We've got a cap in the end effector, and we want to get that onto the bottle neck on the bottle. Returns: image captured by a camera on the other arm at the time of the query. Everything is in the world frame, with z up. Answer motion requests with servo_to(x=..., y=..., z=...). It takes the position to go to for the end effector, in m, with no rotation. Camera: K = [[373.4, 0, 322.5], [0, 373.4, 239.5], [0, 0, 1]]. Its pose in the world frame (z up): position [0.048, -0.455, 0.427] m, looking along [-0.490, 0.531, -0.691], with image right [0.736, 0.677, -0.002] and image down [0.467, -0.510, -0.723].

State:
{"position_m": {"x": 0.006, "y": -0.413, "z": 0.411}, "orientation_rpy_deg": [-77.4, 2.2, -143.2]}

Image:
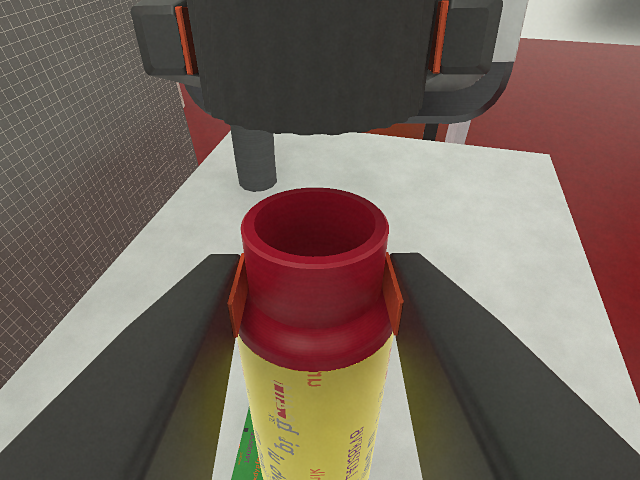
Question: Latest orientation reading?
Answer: [-77.4, 2.2, -143.2]
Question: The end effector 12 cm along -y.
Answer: servo_to(x=0.006, y=-0.533, z=0.411)
